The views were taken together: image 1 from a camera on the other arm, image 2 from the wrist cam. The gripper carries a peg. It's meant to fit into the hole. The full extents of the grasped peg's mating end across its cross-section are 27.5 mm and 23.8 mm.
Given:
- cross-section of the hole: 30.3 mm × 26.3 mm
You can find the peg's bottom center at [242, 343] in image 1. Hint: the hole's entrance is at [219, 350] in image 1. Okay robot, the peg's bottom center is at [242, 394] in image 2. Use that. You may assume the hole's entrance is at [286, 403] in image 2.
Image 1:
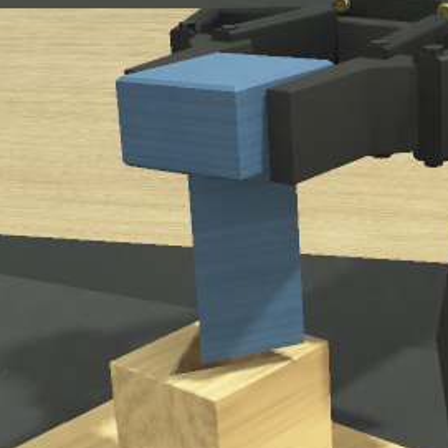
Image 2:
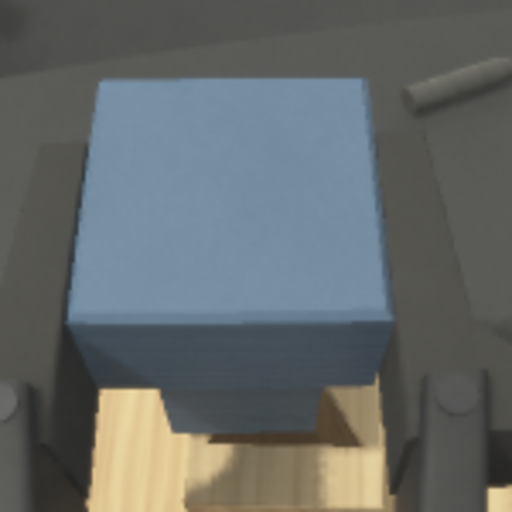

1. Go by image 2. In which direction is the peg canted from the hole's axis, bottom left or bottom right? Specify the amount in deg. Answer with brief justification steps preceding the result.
Bottom at [242, 394]
50 mm back along its center line: [235, 266]
If it were straight, that would be at [224, 257]
The difference has a component of 9.9 px right
At about 6.96 px/mm, that's 9.9 / 6.96 = 1.4 mm
Its rear end leans asin(1.4 / 50) = 2° that way, so its bottom points left
Answer: left, 2°

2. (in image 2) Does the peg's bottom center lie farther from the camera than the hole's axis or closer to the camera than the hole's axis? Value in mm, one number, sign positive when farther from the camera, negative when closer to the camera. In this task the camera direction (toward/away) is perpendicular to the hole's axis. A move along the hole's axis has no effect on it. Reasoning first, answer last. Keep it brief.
Image 2: bottom at [242, 394], hole at [286, 403]
Image 1: bottom at [242, 343], hole at [219, 350]
Let g be the gap along the axis, d the offset away from image 2's camera, and s the offset to the right in image 2
s ≈ -8.4 mm
In image 2 it looks 1.9 mm out along the axis: 0.38 g + 0.92 d + 0.06 s = 1.9
In image 1 it looks 1.5 mm out along the axis: 0.91 g - 0.32 d + 0.26 s = 1.5
Solving: g = 4.3 mm, d = 0.8 mm
Answer: +0.8

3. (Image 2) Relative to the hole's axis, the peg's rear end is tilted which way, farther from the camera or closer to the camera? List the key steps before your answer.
If it were straight, the peg would be seen about 23° from end-on
It's seen about 21° from end-on
Its rear end leans 23 - 21 = 2° closer to the camera, so its bottom points farther from the camera
Answer: closer

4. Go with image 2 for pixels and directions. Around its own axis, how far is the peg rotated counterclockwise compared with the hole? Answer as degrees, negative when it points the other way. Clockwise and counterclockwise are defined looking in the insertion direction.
+3
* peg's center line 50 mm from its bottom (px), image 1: [230, 151]
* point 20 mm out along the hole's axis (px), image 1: [214, 279]
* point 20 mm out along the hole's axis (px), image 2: [285, 360]
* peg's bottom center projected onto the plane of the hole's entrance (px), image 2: [244, 403]
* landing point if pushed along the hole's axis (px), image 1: [243, 358]
